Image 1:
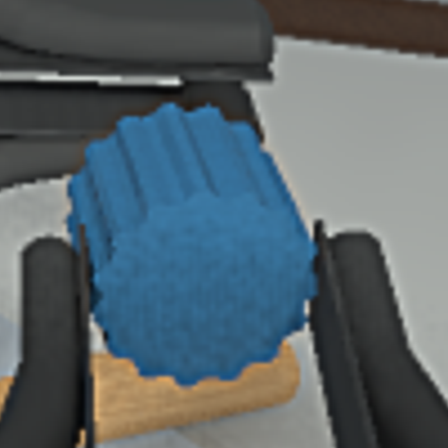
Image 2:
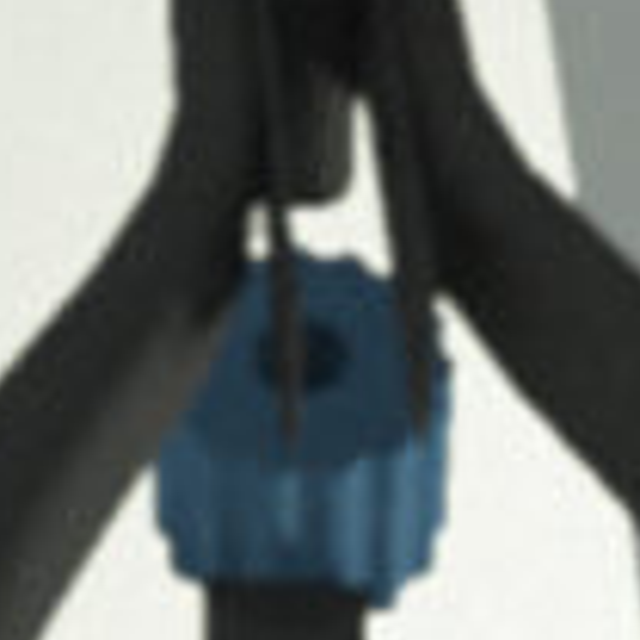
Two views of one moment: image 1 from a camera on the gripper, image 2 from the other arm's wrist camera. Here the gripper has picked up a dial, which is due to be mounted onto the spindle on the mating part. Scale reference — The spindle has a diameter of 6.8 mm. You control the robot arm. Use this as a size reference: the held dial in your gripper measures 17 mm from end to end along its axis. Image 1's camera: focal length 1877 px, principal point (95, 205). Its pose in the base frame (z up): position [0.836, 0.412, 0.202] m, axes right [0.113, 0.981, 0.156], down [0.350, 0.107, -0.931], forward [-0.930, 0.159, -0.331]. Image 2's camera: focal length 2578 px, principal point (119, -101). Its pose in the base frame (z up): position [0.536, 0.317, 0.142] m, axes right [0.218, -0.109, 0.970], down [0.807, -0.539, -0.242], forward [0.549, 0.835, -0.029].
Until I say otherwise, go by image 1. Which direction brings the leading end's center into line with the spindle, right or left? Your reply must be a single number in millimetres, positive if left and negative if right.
-7.0
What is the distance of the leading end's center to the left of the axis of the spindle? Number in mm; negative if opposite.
+7.0
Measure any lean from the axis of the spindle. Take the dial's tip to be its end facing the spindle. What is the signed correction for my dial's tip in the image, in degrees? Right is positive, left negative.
4.6°
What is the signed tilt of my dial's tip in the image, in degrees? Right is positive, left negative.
-4.6°
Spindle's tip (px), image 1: (229, 146)
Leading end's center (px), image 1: (171, 199)
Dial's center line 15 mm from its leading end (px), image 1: (202, 281)
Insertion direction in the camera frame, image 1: [-0.08, -0.53, 0.84]
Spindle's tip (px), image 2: (306, 180)
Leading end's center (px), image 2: (300, 355)
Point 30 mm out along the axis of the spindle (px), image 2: (296, 491)
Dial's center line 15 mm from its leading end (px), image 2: (299, 497)
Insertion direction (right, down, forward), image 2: [-0.02, -0.84, -0.54]
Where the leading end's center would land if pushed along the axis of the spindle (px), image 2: (303, 247)
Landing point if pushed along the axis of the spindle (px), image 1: (161, 150)
